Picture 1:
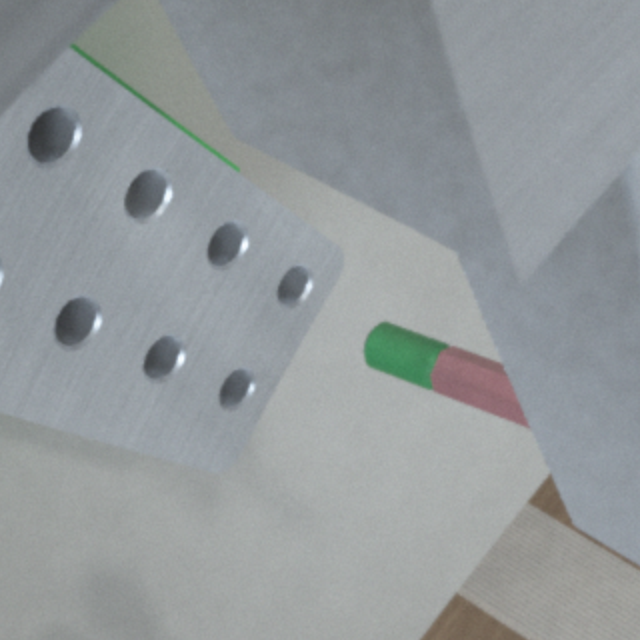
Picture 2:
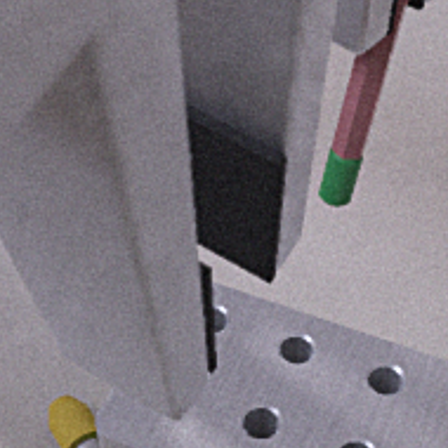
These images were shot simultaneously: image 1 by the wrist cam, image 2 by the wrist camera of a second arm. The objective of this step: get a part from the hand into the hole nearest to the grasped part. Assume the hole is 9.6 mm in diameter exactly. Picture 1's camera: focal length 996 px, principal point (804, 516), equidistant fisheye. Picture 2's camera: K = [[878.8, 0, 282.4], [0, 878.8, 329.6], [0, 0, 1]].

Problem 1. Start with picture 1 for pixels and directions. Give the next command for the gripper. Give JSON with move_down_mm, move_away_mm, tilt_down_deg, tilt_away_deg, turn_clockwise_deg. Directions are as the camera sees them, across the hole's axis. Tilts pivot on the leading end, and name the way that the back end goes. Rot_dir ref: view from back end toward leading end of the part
{"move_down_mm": -1.3, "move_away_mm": -5.0, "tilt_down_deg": 9, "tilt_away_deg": -4, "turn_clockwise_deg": 0}
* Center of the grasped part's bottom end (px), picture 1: (373, 342)
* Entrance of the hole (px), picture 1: (148, 196)
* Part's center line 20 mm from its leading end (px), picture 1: (480, 382)
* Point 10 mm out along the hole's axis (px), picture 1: (177, 213)
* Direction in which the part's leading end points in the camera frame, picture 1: [-0.93, -0.35, 0.05]
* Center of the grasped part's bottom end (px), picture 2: (333, 199)
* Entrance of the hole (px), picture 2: (296, 348)
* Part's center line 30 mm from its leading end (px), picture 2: (366, 81)
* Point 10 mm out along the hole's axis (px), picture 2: (299, 326)
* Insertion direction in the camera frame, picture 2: [-0.06, 0.62, 0.78]
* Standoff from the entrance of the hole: 60.5 mm
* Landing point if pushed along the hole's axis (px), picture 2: (311, 357)
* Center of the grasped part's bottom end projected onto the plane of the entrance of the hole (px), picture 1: (160, 212)
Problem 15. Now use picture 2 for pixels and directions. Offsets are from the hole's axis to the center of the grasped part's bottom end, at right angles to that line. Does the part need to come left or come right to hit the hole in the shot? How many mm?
Left, 4.5 mm
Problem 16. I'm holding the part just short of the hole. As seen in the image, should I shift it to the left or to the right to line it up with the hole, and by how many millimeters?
To the left, 4.5 mm
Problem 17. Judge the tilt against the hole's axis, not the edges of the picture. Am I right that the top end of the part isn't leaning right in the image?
No
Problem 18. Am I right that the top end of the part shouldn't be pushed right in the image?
Yes
